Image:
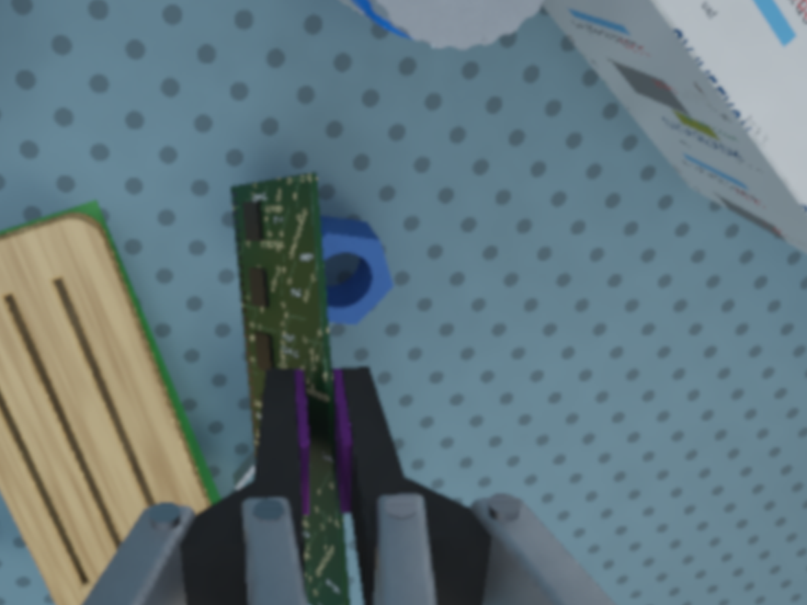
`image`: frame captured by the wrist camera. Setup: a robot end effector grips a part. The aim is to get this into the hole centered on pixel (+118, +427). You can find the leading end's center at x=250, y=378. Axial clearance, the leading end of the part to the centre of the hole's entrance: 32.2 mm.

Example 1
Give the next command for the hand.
Tilt the part's tail end 16° left and 13° farther from the camera, pivoting on its leading end. Twist it 15° counterclockwise, as seen from its tail end. Move the part 33.2 mm left and 27.5 mm farther from the camera. Then push it straight in.
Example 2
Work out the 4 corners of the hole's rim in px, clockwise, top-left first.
x=53, y=285, x=62, y=282, x=174, y=551, x=166, y=554
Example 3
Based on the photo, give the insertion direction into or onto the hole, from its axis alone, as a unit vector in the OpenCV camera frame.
[-0.12, -0.32, 0.94]
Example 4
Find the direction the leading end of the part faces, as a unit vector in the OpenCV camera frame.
[-0.38, -0.09, 0.92]
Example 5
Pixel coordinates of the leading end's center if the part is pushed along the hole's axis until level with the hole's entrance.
x=240, y=331
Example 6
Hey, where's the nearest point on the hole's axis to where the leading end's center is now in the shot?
x=109, y=488
